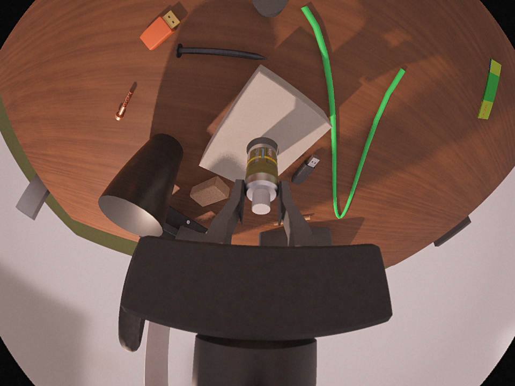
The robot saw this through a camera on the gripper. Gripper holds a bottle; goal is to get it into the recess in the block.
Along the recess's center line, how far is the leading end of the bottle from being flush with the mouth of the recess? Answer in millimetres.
2.4 mm

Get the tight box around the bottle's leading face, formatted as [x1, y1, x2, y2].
[250, 144, 274, 162]

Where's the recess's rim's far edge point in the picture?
[262, 163]

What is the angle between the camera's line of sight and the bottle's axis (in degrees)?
37.8°

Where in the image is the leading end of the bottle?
[262, 153]

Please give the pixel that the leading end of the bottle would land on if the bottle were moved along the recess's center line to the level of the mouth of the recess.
[262, 152]

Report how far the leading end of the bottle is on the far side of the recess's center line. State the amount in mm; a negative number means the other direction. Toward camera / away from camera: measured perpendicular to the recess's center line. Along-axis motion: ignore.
1.4

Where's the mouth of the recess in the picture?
[262, 150]

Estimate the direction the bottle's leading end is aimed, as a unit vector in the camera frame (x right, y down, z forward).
[0.04, -0.77, 0.64]

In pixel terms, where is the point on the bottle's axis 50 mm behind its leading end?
[261, 201]

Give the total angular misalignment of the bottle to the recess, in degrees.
0.0°
